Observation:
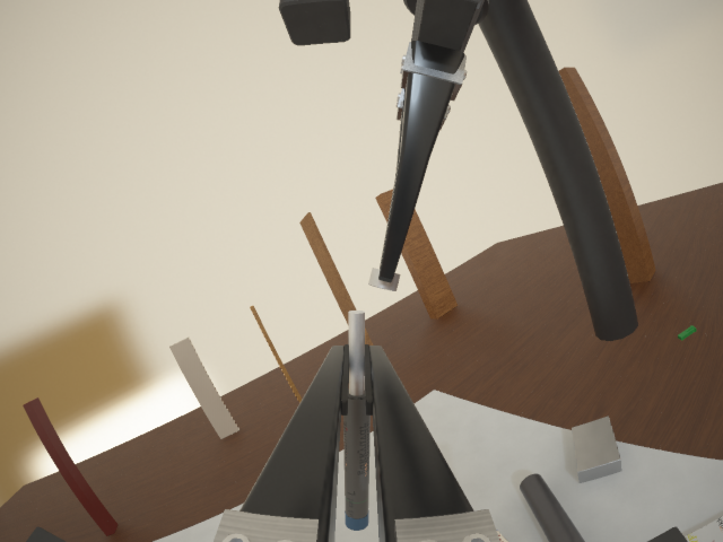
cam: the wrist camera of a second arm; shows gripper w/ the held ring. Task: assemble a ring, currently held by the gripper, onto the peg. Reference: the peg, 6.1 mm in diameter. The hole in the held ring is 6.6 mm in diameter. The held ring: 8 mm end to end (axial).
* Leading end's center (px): (382, 288)
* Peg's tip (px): (356, 311)
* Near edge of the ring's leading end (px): (383, 289)
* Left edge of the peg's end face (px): (348, 311)
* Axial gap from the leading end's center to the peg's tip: 4.6 mm
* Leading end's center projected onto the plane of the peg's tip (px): (382, 297)
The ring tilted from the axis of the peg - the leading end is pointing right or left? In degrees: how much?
13° left
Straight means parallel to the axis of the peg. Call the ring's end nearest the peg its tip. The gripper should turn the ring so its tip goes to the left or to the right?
So the tip goes to the right.
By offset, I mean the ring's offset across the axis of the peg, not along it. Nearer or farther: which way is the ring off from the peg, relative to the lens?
Farther
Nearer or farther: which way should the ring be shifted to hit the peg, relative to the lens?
Nearer
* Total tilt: 14°
